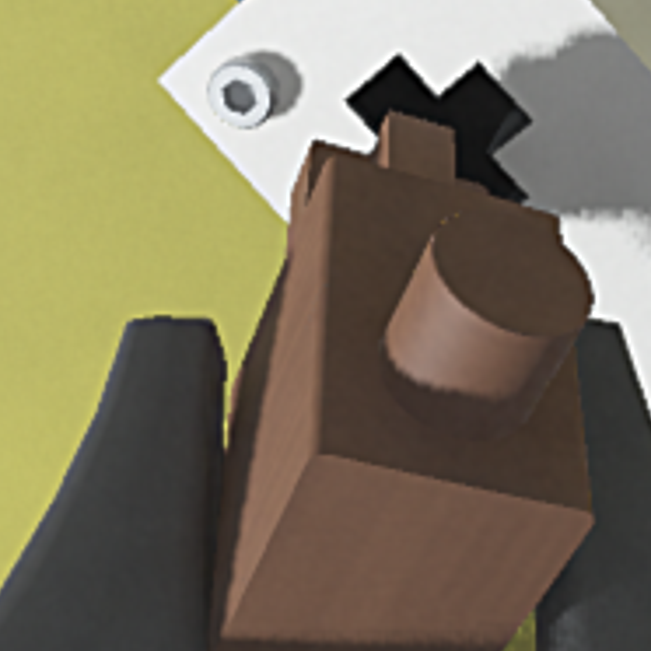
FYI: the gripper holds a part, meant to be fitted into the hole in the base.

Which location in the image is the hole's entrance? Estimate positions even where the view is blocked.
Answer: (435, 148)

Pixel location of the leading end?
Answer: (389, 185)

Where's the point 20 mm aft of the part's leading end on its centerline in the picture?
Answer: (387, 377)

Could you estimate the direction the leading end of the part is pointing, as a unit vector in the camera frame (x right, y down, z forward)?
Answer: [-0.06, -0.58, 0.81]

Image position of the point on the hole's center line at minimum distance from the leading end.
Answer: (415, 179)

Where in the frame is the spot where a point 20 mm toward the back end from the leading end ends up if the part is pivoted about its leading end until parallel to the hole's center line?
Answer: (310, 297)

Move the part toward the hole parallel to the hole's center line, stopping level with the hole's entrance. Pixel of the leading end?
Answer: (411, 154)

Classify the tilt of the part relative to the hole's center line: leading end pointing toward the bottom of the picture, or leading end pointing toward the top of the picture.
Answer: Up

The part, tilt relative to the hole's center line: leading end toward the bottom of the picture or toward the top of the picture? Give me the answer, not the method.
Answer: Up

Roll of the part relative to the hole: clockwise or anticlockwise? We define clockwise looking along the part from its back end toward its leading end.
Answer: Anticlockwise

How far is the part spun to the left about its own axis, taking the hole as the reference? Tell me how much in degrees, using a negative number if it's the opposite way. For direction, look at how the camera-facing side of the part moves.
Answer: +24

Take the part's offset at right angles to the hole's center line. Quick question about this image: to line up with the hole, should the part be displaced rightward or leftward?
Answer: It should be displaced rightward.

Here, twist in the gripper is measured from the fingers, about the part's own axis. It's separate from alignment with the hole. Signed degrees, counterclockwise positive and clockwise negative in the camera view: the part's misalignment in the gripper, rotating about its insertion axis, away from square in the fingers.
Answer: -20°

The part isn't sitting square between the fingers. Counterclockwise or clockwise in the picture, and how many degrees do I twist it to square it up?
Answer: Counterclockwise, 20°

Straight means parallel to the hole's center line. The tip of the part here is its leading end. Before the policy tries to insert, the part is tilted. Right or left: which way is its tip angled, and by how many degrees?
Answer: Left, 13 degrees
